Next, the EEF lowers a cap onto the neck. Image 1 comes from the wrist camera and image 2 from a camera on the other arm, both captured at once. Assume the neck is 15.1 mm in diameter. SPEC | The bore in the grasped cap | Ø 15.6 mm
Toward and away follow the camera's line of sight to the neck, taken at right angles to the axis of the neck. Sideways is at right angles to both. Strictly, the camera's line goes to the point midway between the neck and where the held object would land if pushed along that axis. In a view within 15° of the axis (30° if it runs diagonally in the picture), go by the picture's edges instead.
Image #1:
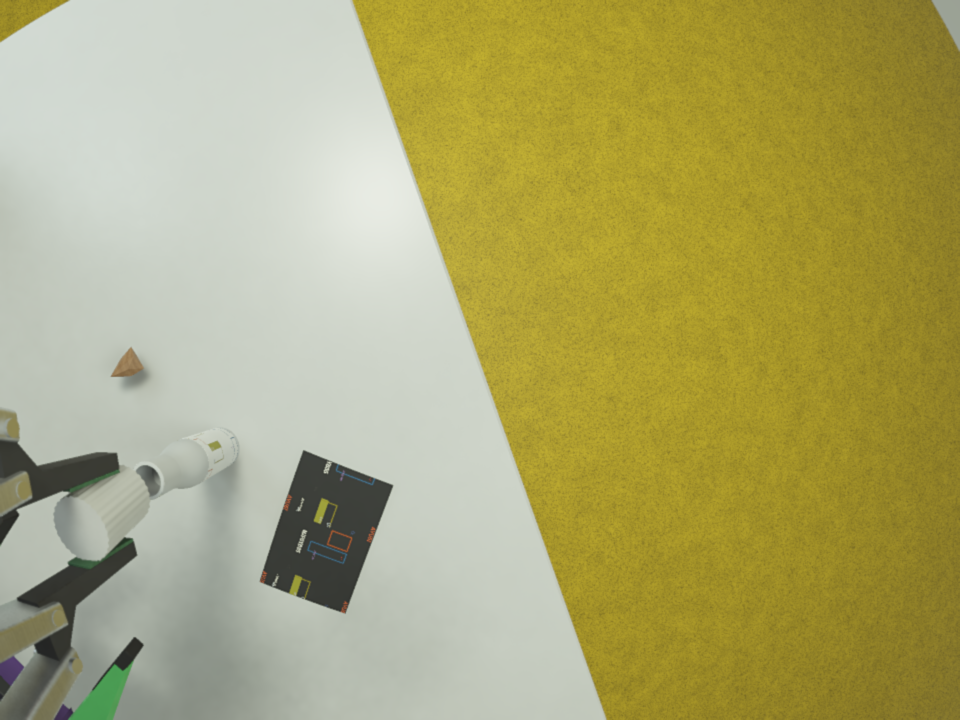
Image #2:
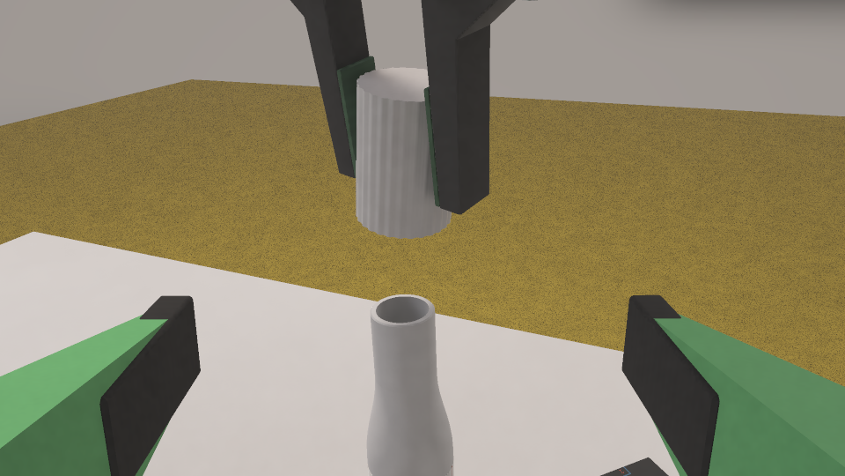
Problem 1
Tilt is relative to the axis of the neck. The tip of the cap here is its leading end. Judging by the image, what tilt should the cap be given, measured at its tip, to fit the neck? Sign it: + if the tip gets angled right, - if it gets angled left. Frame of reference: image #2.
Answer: 5°

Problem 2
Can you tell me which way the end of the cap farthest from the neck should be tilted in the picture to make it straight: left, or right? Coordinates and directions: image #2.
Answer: Left

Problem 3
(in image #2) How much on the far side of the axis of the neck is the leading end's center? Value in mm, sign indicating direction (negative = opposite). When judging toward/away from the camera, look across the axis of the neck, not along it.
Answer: 2

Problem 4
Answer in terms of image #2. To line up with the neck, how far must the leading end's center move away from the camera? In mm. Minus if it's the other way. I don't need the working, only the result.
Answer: -2

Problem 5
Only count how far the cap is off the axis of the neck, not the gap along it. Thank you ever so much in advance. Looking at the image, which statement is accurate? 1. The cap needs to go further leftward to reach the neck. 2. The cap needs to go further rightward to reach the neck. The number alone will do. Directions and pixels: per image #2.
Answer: 1

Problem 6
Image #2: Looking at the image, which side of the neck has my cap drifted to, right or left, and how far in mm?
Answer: Right, 1 mm

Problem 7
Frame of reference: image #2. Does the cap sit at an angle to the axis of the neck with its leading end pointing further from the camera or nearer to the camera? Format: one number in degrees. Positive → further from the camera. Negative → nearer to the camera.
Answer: 8

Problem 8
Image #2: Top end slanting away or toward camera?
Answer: toward
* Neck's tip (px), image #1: [147, 480]
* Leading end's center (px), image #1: [124, 493]
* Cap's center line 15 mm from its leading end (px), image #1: [103, 510]
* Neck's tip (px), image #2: [402, 309]
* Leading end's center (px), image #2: [403, 214]
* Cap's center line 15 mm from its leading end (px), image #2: [406, 151]
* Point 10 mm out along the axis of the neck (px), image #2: [400, 270]
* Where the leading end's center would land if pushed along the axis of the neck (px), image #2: [408, 305]
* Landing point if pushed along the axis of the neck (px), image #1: [151, 480]

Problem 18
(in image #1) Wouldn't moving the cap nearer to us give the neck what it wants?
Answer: No

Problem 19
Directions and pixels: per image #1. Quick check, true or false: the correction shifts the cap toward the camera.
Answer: False

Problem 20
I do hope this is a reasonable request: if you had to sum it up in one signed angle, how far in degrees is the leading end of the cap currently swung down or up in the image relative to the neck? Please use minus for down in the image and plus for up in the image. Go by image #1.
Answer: +8°

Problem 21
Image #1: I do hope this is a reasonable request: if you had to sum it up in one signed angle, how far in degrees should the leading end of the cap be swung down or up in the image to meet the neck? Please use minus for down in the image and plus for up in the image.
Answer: -8°
